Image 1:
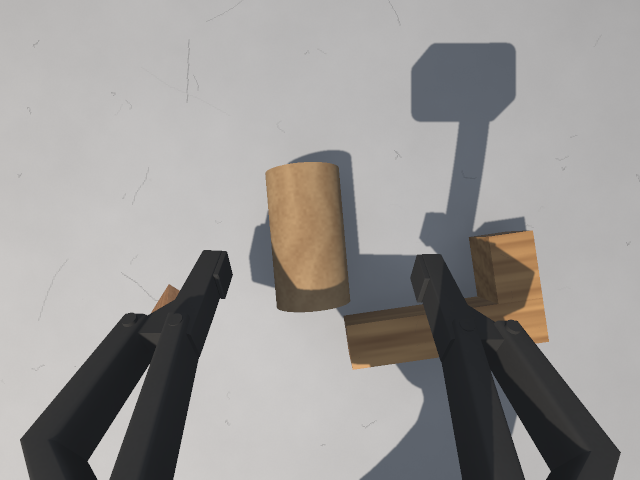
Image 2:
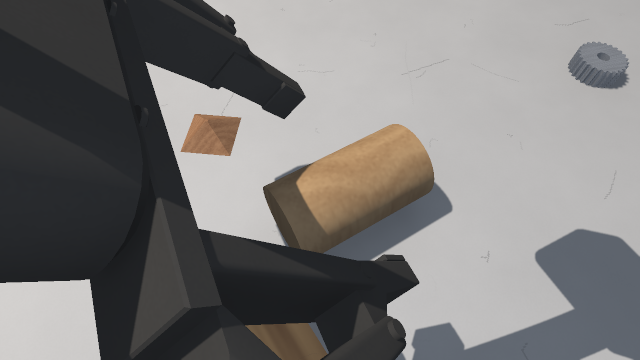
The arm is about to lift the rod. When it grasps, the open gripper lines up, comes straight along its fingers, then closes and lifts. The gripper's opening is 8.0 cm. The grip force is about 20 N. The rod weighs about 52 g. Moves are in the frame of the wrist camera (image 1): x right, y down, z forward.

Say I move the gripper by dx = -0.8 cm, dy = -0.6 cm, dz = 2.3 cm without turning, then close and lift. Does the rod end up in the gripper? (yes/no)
yes
